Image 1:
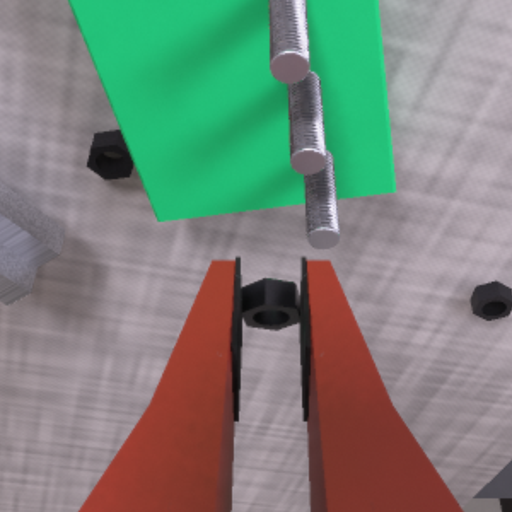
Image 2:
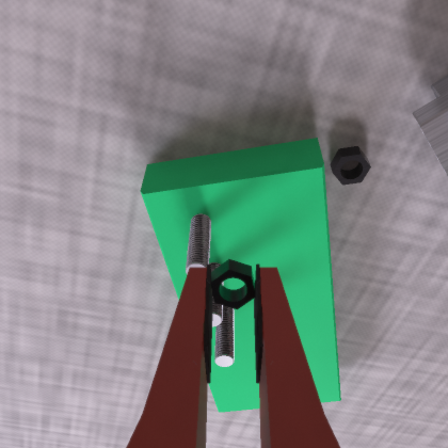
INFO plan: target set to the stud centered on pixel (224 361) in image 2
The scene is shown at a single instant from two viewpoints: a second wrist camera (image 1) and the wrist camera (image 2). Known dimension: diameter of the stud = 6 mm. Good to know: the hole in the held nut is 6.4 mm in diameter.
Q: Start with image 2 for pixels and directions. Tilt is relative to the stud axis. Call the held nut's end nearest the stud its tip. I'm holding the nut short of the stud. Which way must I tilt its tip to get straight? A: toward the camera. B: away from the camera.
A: A

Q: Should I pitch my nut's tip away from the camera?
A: No.

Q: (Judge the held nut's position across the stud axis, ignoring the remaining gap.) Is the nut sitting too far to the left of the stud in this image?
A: No

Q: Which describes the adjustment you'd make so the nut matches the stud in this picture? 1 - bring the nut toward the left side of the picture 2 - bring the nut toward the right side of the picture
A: 1

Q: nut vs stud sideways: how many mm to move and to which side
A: 2 mm, left

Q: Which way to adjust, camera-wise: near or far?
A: Far.
